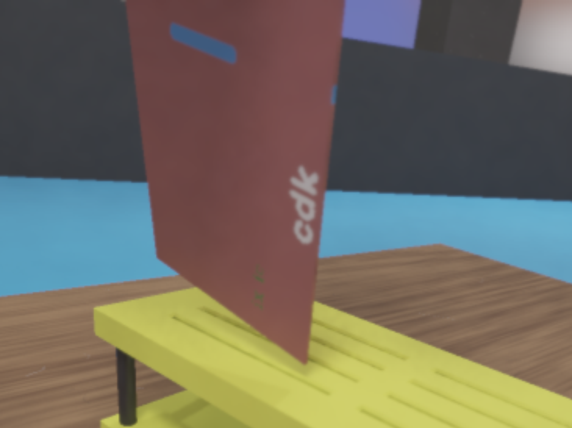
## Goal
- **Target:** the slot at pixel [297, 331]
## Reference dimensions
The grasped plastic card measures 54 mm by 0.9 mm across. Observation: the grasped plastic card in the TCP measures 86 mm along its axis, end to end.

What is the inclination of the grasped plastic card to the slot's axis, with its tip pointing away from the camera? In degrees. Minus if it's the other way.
17.5
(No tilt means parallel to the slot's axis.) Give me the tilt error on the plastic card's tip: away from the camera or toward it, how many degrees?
Away from the camera, 17.5°
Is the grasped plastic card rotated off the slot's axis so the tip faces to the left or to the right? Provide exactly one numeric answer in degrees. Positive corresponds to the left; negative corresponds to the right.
-1.9
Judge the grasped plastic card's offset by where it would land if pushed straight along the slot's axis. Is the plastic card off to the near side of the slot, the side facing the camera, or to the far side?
near
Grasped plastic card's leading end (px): [225, 306]
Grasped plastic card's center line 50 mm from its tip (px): [219, 81]
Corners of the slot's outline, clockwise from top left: [228, 302], [232, 301], [382, 366], [378, 368]
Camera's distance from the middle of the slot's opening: 15.1 cm
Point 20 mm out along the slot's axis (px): [305, 256]
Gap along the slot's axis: 9 mm
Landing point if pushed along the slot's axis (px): [223, 340]
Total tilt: 17.6°
